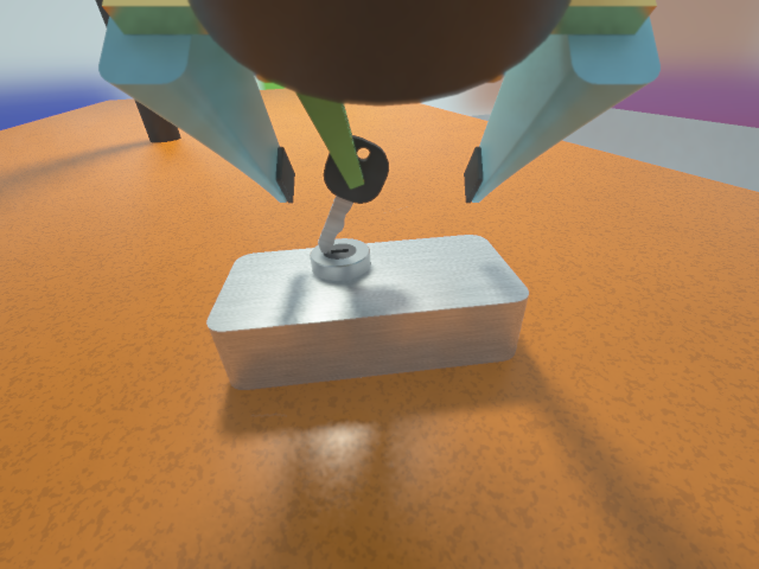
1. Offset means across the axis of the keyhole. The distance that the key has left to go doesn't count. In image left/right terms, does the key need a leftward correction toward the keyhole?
No
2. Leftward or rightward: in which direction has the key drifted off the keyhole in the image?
Leftward
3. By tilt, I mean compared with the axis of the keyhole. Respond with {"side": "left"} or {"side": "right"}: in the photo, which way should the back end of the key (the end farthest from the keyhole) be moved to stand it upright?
{"side": "left"}
